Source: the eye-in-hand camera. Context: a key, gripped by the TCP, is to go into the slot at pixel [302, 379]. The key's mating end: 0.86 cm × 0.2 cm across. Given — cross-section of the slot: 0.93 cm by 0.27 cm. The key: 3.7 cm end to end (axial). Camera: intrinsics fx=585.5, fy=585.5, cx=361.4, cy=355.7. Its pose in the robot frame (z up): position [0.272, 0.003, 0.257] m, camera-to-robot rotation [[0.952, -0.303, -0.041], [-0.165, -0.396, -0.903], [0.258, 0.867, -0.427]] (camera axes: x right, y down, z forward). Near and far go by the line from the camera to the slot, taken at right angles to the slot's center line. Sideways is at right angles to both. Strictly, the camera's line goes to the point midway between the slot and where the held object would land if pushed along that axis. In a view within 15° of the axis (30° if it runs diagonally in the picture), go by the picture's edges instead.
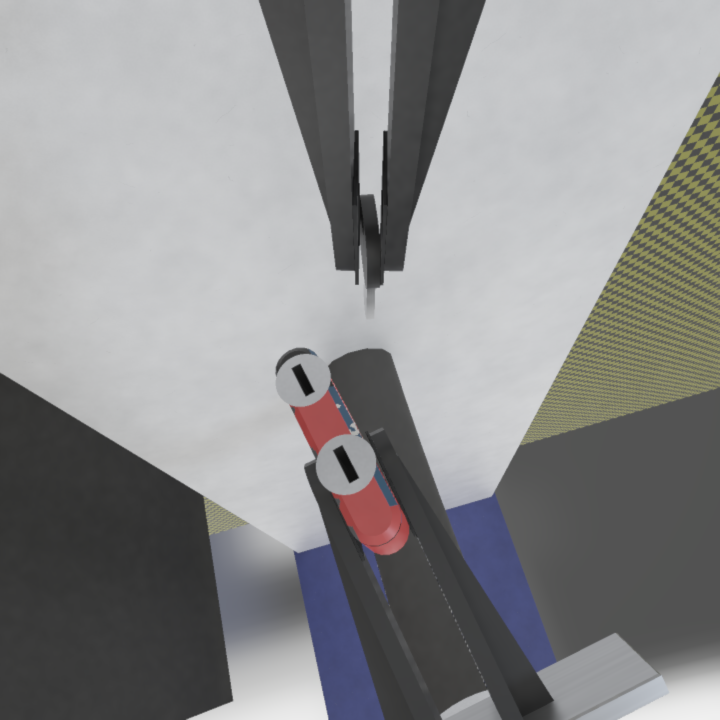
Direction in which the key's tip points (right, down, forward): [0.00, 0.49, 0.87]

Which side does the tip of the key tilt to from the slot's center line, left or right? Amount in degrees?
Left, 11 deg

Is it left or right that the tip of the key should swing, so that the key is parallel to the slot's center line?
Right

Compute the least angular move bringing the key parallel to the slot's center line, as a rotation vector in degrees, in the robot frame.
[2, 0, 10]

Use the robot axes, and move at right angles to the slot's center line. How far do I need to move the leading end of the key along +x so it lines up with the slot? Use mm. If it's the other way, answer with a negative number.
-21.4

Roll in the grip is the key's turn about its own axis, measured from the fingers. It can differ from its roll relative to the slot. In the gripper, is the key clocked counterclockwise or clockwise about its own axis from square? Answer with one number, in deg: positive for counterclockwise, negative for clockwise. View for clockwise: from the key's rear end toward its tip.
7
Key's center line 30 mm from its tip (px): [369, 236]

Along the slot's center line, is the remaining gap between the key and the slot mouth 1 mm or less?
Yes
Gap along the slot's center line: 0.4 mm

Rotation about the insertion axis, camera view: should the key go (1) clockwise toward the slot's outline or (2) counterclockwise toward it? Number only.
2

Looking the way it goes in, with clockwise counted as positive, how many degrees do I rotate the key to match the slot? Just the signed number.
-21

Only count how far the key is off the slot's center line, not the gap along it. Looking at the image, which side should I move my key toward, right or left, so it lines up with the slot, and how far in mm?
Left, 23.2 mm

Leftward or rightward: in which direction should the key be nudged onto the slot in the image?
Leftward
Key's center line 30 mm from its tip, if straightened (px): [346, 246]

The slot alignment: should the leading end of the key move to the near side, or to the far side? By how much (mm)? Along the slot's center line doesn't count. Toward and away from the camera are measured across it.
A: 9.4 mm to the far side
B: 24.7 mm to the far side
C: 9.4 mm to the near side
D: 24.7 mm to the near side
C

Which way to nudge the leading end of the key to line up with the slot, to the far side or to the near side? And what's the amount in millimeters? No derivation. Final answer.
Near side, 9.4 mm
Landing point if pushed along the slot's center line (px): [368, 312]
